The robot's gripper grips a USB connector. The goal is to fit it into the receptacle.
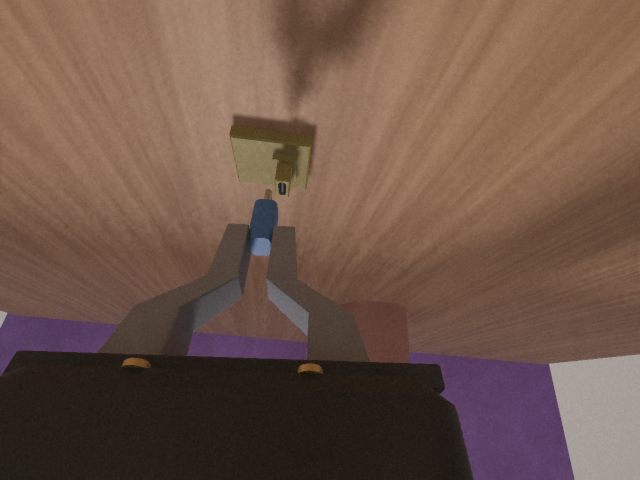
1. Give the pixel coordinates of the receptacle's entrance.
(282, 189)
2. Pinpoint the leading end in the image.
(269, 197)
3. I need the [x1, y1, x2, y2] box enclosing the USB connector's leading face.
[265, 188, 272, 205]
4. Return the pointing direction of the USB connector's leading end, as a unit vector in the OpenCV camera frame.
[0.01, -0.75, 0.66]
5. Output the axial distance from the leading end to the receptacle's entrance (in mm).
6.6 mm
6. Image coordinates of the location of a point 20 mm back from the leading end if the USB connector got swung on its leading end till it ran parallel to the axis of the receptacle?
(261, 244)
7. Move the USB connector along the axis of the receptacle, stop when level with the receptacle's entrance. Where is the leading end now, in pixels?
(271, 182)
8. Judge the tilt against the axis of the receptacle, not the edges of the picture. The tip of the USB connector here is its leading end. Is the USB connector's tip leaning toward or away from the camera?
It's leaning away from the camera.
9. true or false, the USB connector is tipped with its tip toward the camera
false
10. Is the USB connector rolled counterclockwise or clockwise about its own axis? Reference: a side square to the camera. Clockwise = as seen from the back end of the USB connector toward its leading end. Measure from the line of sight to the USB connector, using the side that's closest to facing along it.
Counterclockwise
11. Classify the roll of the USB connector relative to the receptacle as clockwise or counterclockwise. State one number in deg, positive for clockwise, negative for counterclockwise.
-3.0
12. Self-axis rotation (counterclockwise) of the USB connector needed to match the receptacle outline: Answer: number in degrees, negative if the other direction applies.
-3.0
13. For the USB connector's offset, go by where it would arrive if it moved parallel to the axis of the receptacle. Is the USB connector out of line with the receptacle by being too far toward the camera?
Yes
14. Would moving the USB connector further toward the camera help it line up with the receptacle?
No
